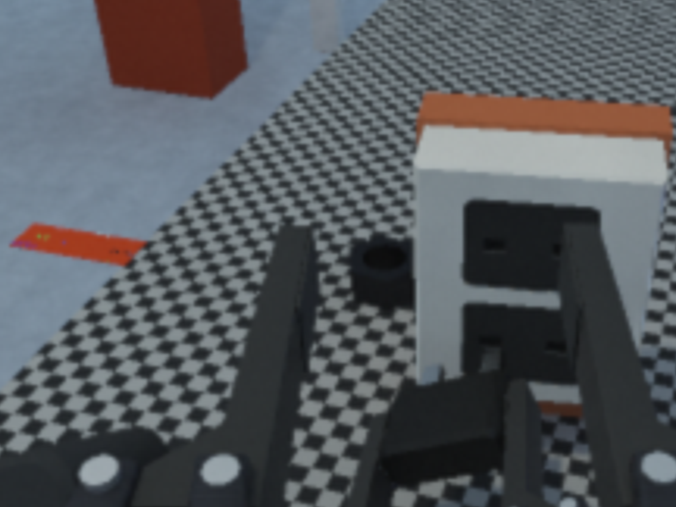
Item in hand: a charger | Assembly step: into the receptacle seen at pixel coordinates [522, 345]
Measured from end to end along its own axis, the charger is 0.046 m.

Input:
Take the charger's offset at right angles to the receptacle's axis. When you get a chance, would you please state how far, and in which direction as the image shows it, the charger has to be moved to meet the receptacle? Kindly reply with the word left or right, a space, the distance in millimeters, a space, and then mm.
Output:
right 18.6 mm
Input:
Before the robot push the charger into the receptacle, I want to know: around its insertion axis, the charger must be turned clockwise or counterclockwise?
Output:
Clockwise
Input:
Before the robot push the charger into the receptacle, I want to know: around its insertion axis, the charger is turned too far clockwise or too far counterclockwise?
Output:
Too far counterclockwise
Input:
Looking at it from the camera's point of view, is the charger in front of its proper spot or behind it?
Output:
behind
